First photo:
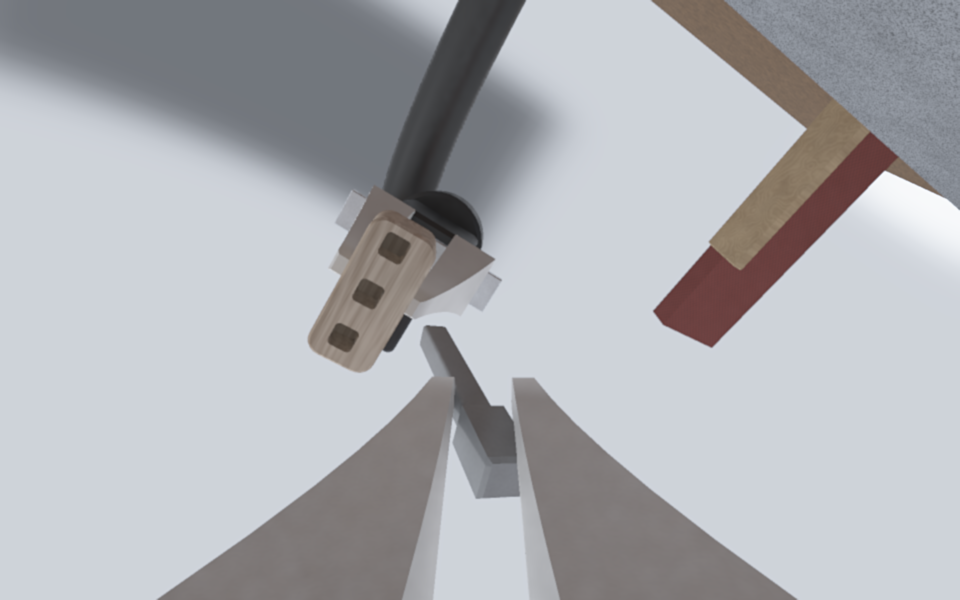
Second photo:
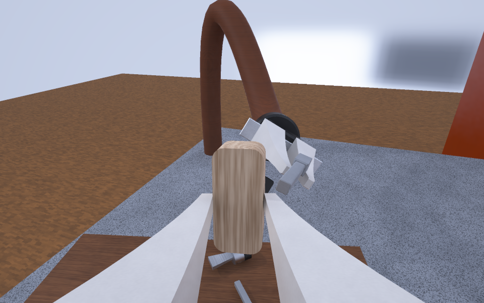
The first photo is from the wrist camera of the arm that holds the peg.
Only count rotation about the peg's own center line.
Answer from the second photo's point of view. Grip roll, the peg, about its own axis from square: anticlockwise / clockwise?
Anticlockwise

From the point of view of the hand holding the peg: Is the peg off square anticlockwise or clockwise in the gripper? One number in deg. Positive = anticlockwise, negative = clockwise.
-14
